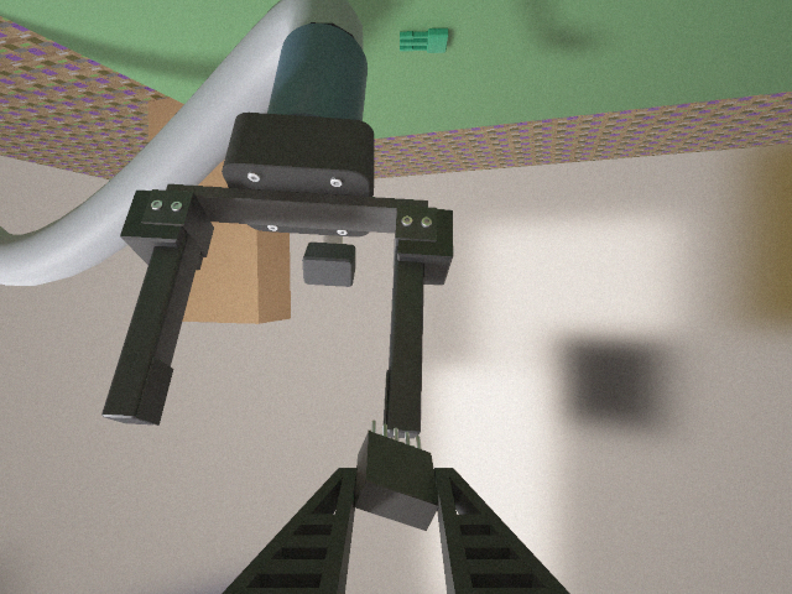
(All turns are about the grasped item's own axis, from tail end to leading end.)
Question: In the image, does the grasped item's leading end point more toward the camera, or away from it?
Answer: away
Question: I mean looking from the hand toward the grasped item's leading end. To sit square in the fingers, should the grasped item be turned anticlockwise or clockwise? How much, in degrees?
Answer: 23 degrees anticlockwise
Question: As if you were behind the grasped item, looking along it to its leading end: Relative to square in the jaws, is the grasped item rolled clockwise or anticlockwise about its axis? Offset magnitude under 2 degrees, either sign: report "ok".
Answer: clockwise
